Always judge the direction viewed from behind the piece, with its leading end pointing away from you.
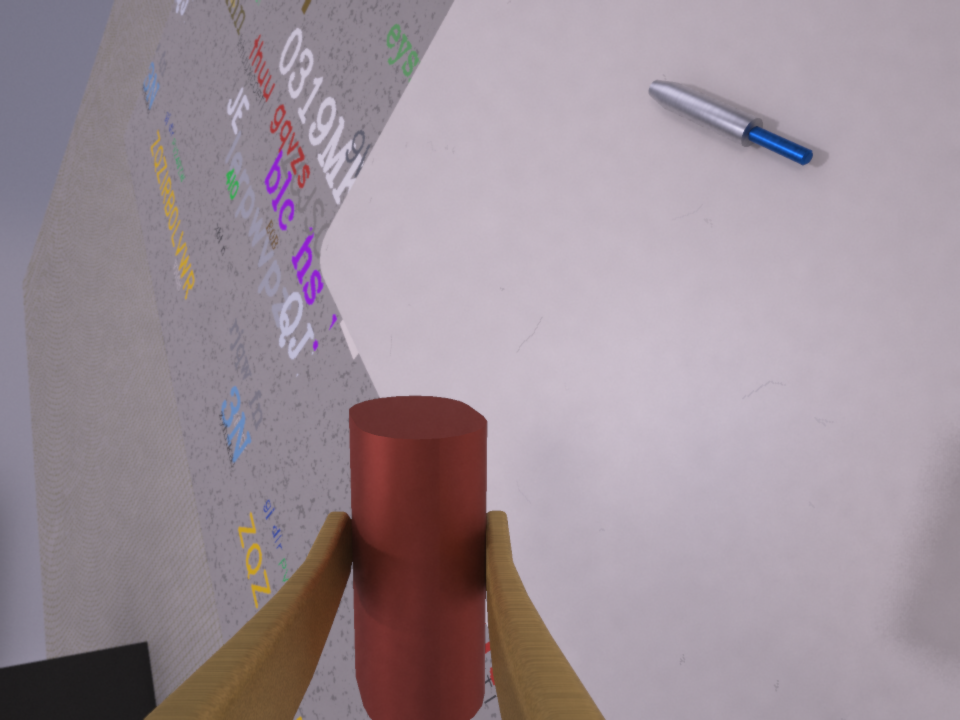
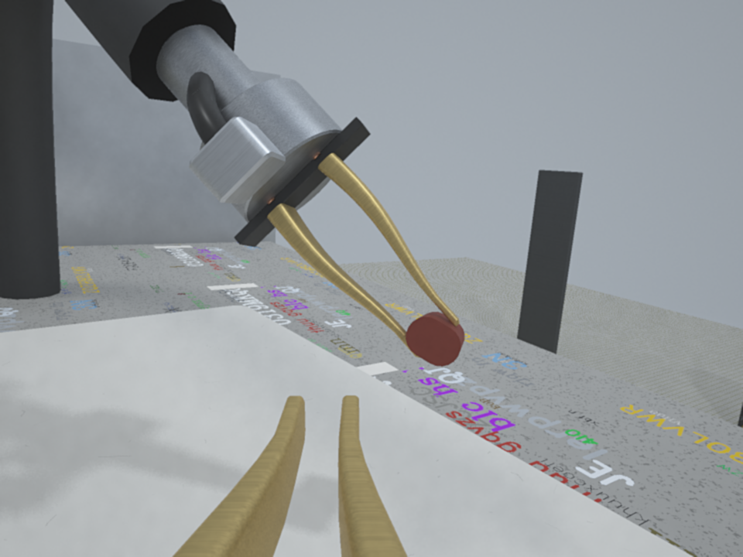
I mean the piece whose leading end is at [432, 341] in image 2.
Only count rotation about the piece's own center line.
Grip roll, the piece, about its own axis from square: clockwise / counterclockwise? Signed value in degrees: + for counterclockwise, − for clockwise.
-18.1
